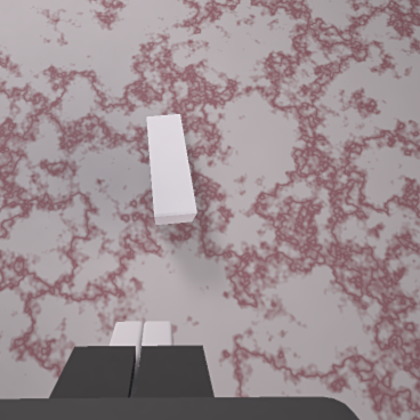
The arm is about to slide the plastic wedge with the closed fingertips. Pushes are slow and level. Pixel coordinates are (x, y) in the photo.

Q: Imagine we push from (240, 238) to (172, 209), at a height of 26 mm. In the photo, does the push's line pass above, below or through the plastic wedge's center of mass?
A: Below it

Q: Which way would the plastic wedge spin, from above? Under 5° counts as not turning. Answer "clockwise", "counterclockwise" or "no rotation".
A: clockwise
